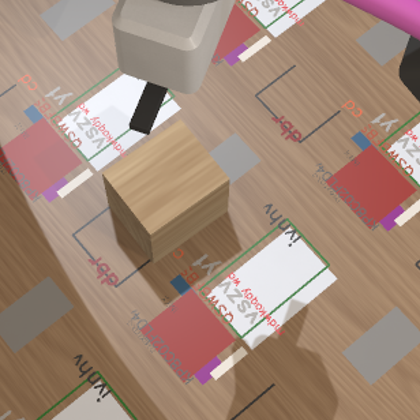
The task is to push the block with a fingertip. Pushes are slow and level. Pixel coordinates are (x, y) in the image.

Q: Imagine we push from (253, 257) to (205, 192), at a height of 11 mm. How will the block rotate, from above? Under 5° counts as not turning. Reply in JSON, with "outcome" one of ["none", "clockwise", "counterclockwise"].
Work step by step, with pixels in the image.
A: In the image, it goes mostly up.
The center of mass is at (167, 192). Projected to the push's height, it's at (167, 202).
The push's line passes right of the center of mass.
Pushing up, right of the center of mass, turns it counterclockwise.
Answer: {"outcome": "counterclockwise"}
